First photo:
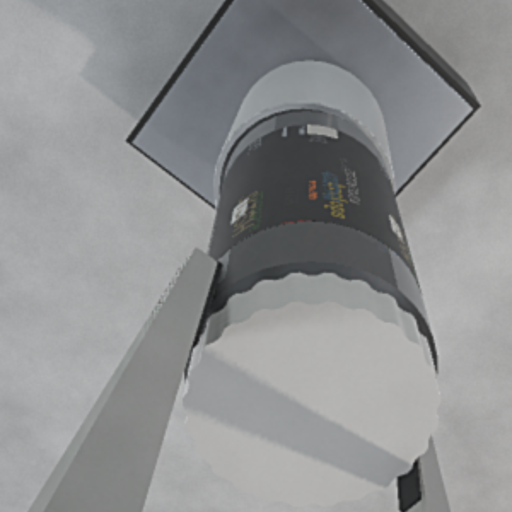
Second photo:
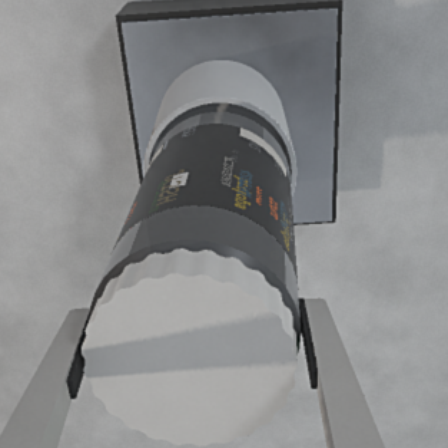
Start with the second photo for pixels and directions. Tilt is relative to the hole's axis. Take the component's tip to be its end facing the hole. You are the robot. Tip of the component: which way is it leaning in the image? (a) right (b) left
a
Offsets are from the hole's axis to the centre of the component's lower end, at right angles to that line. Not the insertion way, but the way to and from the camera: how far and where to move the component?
2 mm closer to the camera
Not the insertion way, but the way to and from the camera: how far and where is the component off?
2 mm too far from the camera
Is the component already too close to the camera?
No
